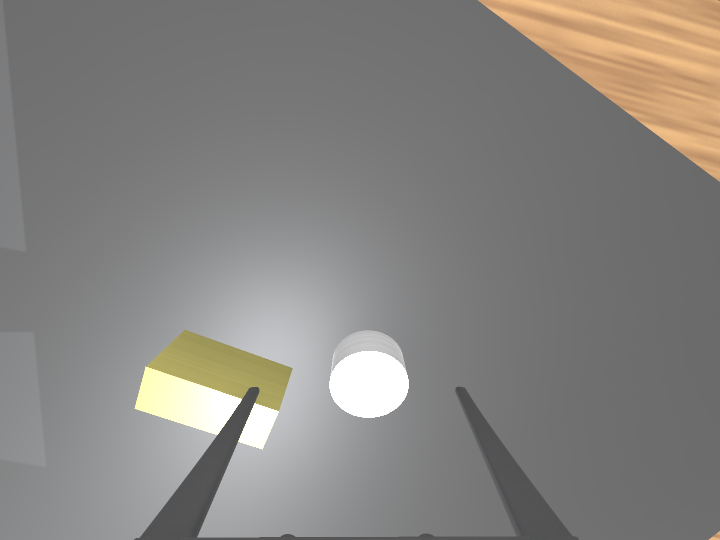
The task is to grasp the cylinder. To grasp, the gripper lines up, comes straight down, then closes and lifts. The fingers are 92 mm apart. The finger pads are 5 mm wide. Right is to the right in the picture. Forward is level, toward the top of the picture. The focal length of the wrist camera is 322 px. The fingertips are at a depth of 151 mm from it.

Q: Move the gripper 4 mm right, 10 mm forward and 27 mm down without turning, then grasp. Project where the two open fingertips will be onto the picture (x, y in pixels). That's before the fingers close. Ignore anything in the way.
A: (279, 340) and (449, 340)

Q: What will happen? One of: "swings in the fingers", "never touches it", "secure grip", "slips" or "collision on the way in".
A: slips
